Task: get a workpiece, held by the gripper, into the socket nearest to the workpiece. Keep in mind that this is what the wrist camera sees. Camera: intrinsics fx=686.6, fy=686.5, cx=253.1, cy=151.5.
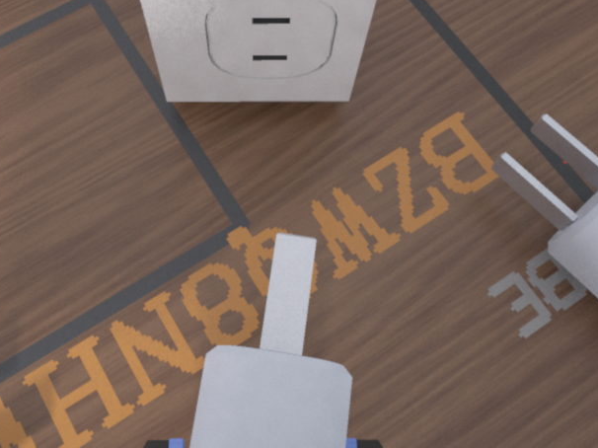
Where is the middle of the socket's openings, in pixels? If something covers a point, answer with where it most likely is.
x=270, y=40
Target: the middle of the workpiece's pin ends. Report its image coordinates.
x=294, y=245
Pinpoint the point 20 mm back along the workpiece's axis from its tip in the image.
x=277, y=369
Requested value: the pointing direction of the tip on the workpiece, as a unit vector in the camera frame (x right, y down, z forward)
[0.16, -0.92, 0.37]
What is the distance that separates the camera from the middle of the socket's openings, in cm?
12.9 cm
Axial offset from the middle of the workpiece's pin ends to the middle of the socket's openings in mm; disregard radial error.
38.5 mm
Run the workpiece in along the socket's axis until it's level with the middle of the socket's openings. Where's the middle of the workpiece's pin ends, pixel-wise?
x=289, y=47
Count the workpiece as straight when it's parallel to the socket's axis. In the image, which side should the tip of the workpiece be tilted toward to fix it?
Left
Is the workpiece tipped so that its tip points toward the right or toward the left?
Its tip points toward the right.
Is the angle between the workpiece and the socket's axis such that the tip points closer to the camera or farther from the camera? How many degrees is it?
1 degree closer
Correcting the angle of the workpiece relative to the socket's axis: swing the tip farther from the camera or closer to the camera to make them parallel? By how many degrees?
1 degree farther
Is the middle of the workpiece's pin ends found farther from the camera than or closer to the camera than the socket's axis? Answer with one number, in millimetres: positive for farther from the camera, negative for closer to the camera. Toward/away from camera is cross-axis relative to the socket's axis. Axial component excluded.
2.9
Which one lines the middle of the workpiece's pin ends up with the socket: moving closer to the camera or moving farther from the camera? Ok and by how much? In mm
2.9 mm closer
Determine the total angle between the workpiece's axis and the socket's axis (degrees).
9
